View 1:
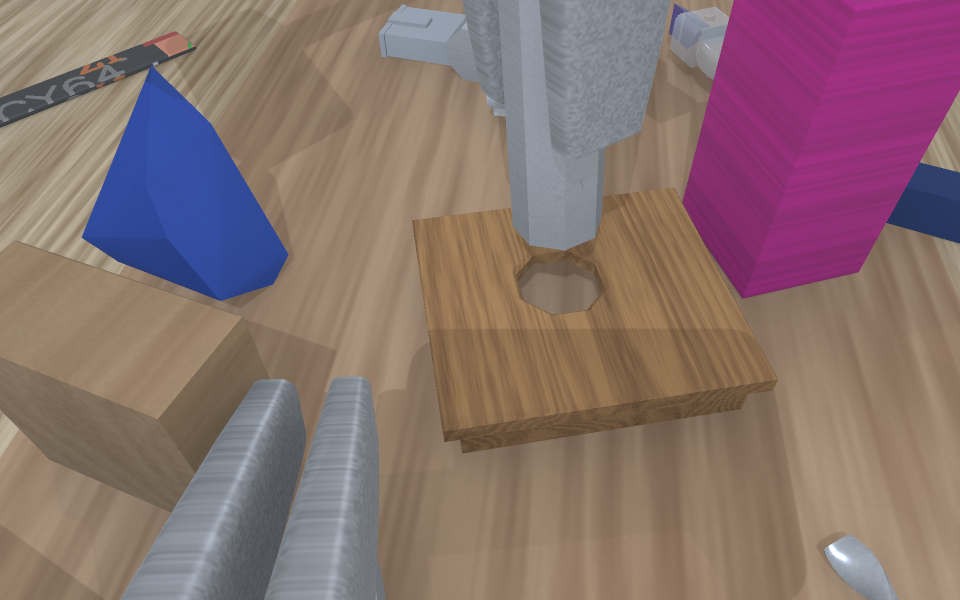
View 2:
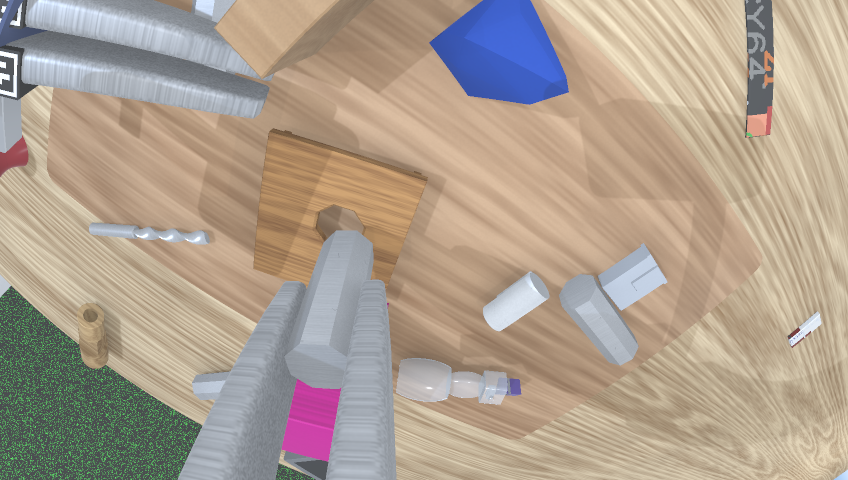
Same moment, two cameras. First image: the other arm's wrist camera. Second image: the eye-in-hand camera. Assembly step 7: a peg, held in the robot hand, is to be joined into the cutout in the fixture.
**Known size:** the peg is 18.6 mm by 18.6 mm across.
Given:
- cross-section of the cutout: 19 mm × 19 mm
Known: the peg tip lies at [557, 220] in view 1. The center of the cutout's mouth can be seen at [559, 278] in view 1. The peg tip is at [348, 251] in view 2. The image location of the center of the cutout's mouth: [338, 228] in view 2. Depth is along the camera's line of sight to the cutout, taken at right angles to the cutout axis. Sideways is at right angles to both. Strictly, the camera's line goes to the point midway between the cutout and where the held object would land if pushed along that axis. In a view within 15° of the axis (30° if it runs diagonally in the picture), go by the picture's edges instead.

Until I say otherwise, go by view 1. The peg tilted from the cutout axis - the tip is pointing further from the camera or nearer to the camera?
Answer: Nearer
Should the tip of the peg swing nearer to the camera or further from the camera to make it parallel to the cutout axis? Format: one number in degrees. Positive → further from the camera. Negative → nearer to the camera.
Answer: 3
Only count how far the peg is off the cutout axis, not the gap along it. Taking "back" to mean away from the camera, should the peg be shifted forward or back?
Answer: forward
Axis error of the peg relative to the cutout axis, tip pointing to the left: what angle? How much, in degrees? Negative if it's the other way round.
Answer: -4
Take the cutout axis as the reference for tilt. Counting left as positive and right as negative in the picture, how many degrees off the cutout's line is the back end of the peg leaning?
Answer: 4°
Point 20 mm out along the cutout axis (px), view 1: [566, 212]
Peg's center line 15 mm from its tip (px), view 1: [556, 165]
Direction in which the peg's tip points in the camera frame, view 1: [0.08, 0.70, 0.71]
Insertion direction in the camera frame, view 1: [0.02, 0.66, 0.75]
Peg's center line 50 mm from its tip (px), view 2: [323, 351]
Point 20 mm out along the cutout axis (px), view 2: [325, 258]
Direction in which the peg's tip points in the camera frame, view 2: [-0.02, -0.52, 0.85]
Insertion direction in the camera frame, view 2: [0.06, -0.55, 0.84]
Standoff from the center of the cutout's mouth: 11 mm
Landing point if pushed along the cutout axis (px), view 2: [355, 235]
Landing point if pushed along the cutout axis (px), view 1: [554, 256]
